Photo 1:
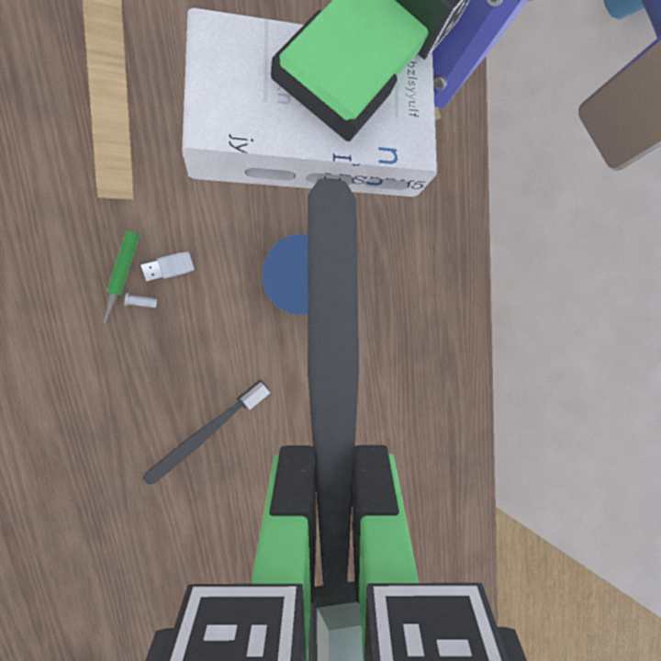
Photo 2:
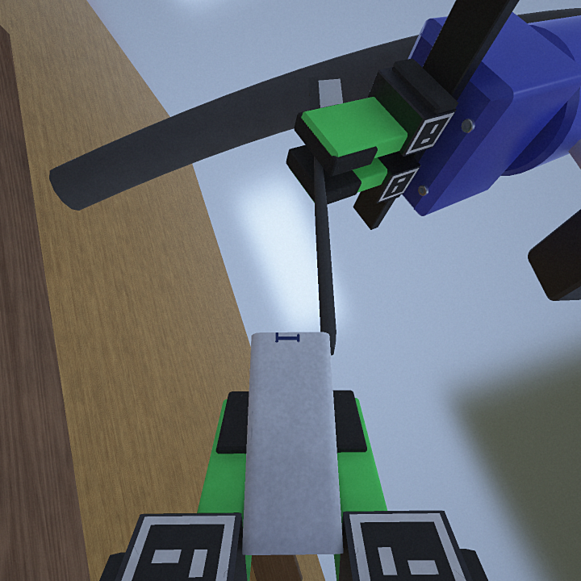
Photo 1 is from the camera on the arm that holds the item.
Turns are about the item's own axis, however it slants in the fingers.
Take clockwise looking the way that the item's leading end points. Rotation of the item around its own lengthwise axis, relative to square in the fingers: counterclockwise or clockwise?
clockwise

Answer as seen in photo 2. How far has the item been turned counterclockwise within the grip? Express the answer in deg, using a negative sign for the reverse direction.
16

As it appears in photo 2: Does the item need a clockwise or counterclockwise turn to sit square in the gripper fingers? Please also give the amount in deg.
16 degrees clockwise
